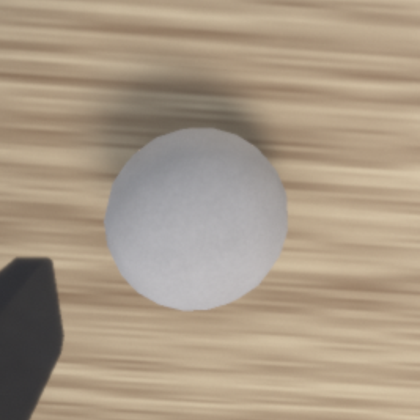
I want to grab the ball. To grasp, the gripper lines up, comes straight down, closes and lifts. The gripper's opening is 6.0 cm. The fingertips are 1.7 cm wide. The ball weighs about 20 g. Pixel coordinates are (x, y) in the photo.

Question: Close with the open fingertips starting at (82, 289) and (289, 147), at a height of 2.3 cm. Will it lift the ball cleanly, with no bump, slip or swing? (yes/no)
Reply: yes
